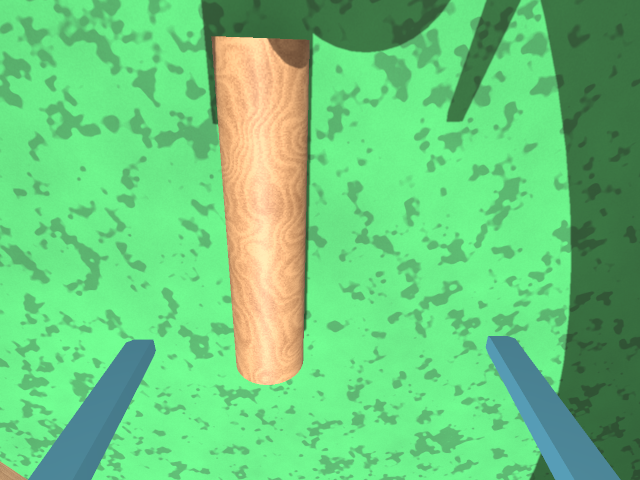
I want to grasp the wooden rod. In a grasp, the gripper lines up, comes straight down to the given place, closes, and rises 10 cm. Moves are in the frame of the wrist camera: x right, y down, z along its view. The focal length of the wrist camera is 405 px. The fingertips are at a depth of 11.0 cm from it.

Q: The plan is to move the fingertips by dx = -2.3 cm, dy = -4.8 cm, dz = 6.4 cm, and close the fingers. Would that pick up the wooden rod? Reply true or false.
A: true

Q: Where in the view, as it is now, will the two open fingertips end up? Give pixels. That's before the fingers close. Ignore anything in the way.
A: [161, 194] and [371, 192]

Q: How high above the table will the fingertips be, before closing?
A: 1.5 cm

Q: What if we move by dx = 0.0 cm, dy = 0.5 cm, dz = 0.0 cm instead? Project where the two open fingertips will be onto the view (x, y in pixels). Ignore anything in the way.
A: [154, 364] and [486, 361]

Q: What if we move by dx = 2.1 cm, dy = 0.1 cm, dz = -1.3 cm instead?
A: [219, 362] and [597, 359]

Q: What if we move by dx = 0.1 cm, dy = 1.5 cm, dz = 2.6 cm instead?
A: [189, 370] and [458, 368]
